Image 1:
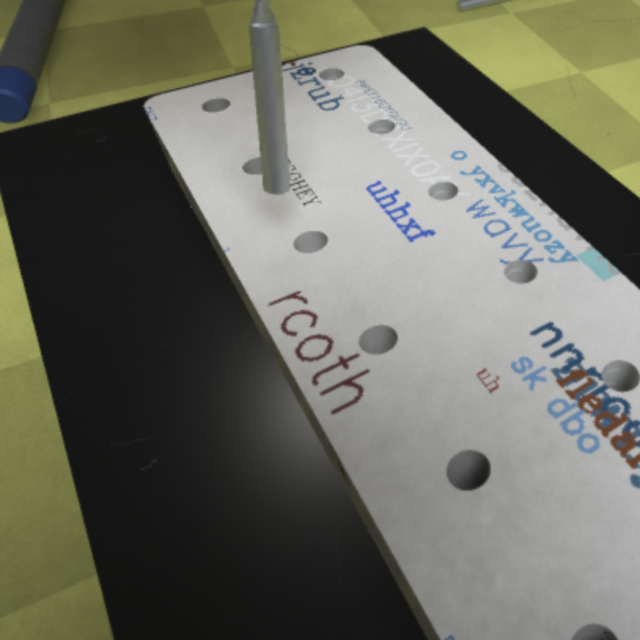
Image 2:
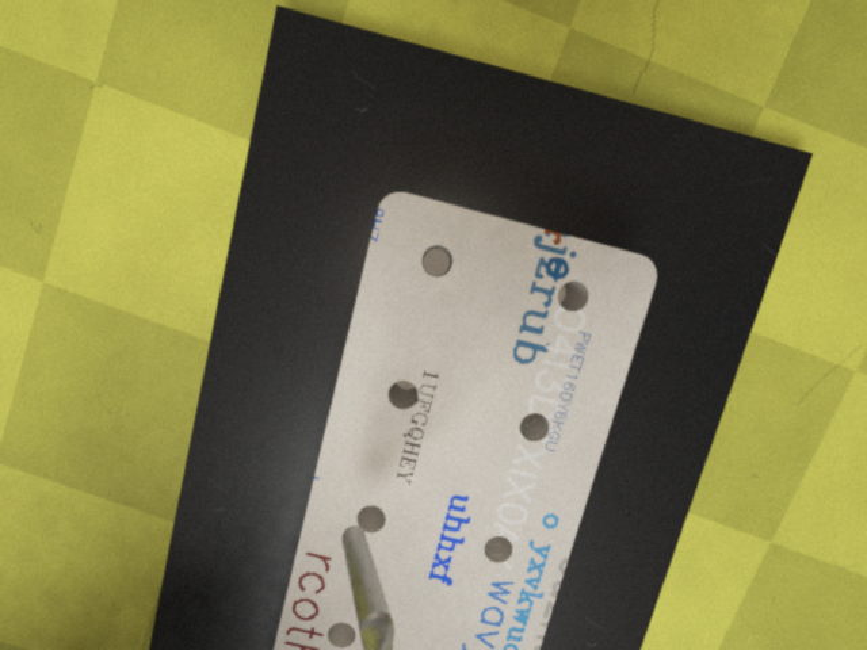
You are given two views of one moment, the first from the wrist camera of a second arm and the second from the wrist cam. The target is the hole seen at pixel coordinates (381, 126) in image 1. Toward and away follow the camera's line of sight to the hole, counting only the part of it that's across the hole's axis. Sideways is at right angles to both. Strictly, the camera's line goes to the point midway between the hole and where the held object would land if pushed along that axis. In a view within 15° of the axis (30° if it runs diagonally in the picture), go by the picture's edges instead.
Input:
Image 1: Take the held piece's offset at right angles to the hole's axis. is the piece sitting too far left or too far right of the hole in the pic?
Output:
too far left
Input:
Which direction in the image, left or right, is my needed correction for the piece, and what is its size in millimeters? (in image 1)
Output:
Right, 23.1 mm
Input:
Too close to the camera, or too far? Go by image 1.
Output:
Too close.
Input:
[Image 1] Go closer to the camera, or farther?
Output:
Farther.
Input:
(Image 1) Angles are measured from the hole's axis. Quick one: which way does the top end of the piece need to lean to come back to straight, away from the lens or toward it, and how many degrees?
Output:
Toward the lens, 16°
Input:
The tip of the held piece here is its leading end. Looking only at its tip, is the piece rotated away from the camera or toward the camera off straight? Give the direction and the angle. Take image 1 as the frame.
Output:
Toward the camera, 16°
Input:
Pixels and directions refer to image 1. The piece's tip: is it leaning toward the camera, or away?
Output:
toward
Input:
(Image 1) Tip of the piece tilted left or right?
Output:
Left
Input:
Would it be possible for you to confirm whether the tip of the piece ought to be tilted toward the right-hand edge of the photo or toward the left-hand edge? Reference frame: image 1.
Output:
It ought to be tilted toward the right-hand edge.
